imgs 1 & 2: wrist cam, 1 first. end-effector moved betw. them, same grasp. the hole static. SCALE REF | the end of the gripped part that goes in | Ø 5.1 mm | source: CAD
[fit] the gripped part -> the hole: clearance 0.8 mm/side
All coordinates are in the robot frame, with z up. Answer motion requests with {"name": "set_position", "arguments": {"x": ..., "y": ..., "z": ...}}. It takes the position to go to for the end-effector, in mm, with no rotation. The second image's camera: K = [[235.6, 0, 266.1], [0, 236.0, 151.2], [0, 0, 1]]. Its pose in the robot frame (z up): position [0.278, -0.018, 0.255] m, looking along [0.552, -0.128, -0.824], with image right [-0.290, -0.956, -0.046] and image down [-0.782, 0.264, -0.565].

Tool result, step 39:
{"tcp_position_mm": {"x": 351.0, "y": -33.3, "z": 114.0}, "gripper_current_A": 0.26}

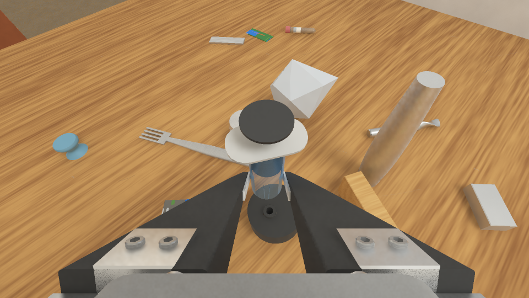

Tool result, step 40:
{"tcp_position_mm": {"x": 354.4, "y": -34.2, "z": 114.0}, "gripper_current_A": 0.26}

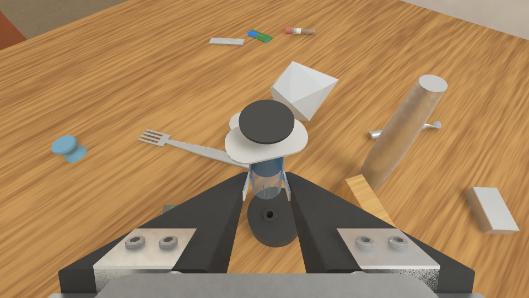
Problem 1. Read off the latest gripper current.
0.26 A
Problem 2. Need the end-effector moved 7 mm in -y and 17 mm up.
{"name": "set_position", "arguments": {"x": 354.4, "y": -41.2, "z": 131.0}}
